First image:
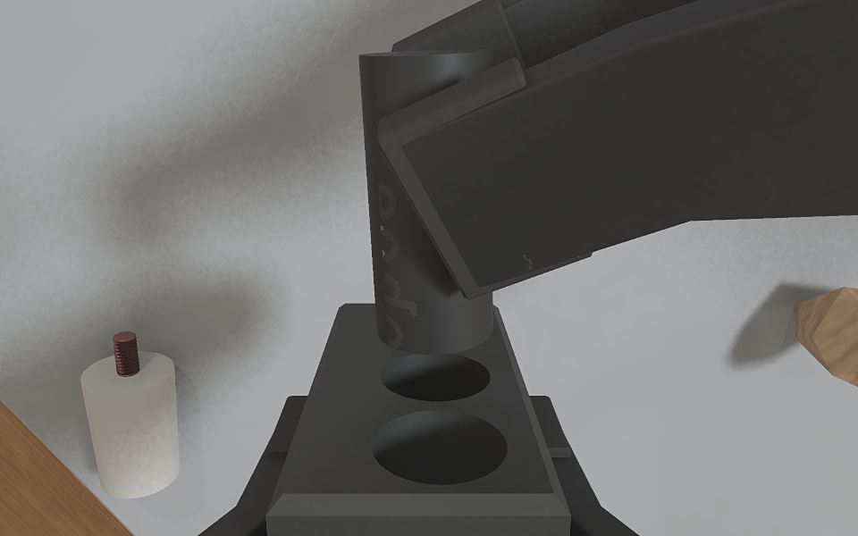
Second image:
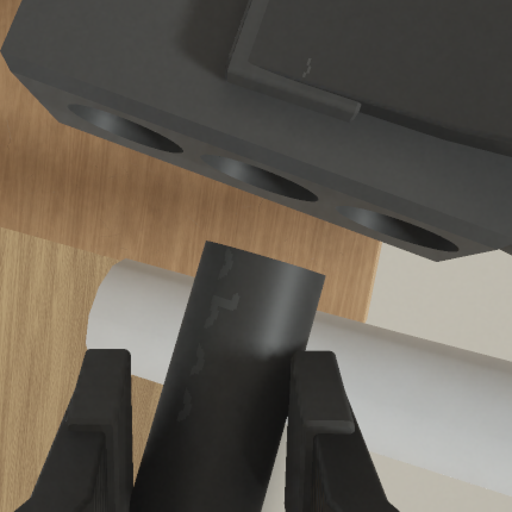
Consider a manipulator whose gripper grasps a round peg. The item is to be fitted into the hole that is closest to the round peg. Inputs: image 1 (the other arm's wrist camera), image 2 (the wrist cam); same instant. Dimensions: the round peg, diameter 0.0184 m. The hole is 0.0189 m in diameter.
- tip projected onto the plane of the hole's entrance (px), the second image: (290, 190)
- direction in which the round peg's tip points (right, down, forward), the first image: [0.04, 0.93, 0.36]
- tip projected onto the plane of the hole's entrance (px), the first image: (434, 388)
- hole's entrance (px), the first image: (435, 375)
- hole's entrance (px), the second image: (259, 178)

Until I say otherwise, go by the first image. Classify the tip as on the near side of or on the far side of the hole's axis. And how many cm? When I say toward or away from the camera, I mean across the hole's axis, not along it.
0.50 cm to the near side

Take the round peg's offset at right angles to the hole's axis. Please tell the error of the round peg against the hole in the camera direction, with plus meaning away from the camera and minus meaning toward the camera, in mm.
-5.0 mm
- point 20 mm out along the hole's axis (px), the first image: (436, 263)

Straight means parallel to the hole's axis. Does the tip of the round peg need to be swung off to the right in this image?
No.

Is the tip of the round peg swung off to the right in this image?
Yes.

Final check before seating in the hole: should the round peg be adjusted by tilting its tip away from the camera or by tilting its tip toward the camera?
It should be adjusted by tilting its tip 4° toward the camera.

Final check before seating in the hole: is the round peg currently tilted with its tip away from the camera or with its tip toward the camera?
It is tilted with its tip 4° away from the camera.
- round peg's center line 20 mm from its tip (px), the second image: (227, 391)
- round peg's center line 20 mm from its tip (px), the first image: (431, 205)
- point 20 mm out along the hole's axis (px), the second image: (211, 305)
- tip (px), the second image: (265, 258)
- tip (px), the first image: (434, 327)
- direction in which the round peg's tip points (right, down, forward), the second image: [0.28, -0.95, 0.12]
